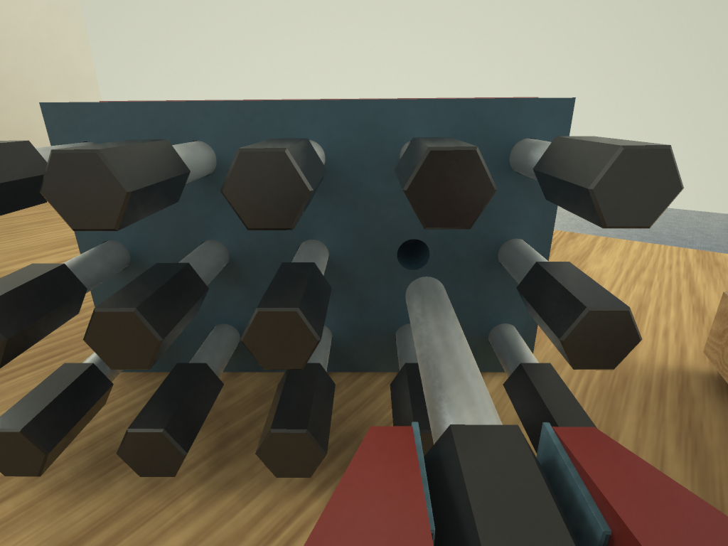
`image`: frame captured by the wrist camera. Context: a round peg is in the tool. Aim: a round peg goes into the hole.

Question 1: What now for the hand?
It's lined up and straight, so push it straight in.
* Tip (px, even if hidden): (425, 293)
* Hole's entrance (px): (413, 254)
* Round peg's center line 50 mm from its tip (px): (472, 450)
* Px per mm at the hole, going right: 3.3
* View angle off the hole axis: 19.3°
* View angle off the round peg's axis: 24.8°
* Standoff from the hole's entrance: 29.8 mm
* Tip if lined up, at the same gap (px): (425, 294)
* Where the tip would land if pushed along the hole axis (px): (412, 254)
